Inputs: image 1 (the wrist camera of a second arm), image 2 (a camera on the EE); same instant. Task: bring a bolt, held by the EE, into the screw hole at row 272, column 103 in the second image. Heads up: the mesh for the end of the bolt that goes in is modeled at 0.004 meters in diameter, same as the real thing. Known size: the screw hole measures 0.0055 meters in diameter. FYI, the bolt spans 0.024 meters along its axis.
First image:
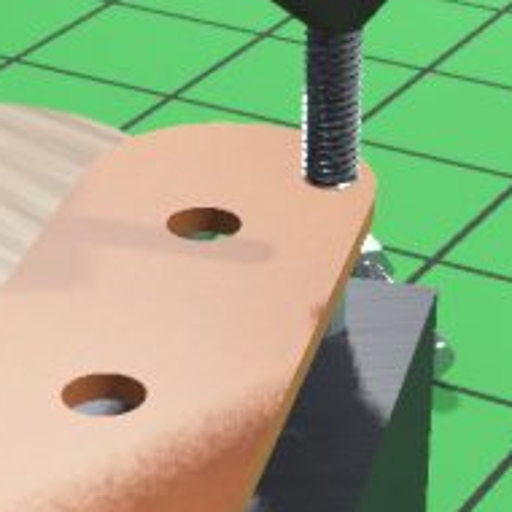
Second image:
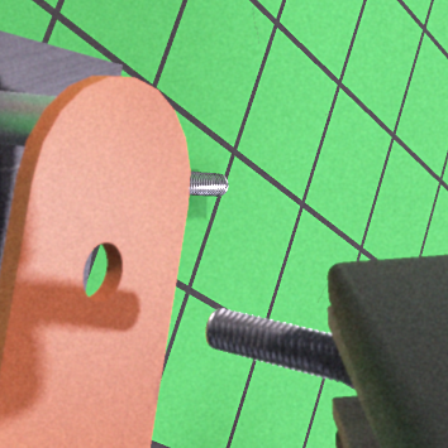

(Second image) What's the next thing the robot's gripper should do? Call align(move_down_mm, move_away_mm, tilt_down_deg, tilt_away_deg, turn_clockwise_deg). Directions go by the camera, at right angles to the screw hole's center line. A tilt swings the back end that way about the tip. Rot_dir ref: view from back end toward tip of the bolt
align(-2.6, -10.4, 0, 0, 0)
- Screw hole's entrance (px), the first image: x=203, y=223
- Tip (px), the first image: x=330, y=178
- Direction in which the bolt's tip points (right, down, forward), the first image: [0.00, 0.87, 0.49]
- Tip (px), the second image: x=216, y=328
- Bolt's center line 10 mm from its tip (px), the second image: x=307, y=350
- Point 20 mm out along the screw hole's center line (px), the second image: x=285, y=313
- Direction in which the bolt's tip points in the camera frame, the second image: [-0.75, -0.06, 0.65]
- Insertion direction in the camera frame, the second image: [-0.75, -0.06, 0.65]
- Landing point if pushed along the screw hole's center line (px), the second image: x=163, y=315
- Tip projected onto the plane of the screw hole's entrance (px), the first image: x=328, y=262
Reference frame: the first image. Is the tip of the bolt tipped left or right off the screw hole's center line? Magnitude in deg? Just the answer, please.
0 degrees
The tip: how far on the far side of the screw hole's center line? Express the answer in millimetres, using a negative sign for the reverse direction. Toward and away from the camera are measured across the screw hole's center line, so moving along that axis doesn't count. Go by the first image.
-6
